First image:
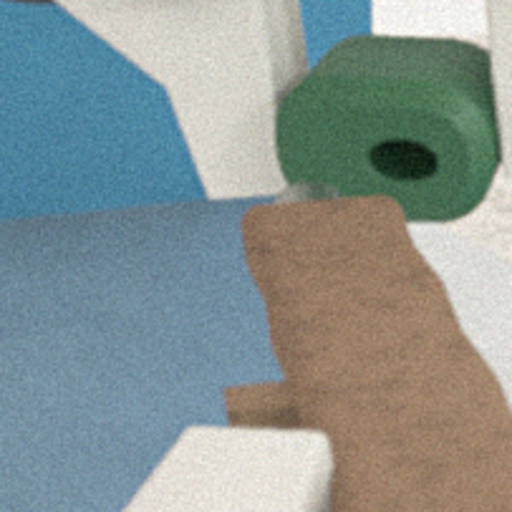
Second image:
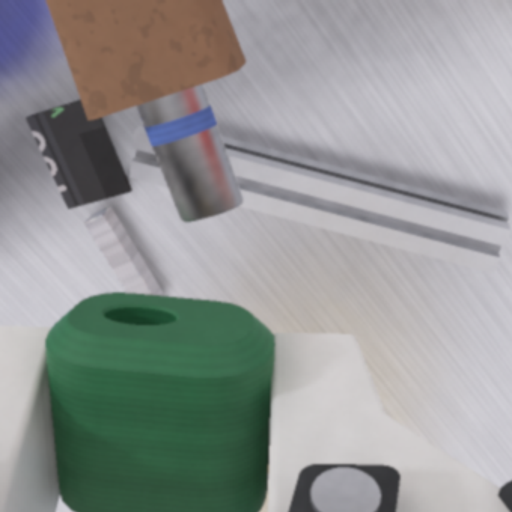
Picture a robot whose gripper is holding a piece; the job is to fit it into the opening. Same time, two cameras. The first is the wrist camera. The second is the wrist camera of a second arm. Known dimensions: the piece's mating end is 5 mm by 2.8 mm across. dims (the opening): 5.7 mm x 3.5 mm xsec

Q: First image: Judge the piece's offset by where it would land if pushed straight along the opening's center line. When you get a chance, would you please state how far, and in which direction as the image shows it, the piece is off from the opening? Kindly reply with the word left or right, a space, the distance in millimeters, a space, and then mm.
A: left 5.6 mm
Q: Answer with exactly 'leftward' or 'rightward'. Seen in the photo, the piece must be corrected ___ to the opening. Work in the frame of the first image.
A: rightward
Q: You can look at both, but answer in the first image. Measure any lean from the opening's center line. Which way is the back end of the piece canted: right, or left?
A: It's canted right.
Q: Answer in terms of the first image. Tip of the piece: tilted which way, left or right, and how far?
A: 21° to the left
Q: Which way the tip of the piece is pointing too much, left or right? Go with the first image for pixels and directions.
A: It points too much to the left.
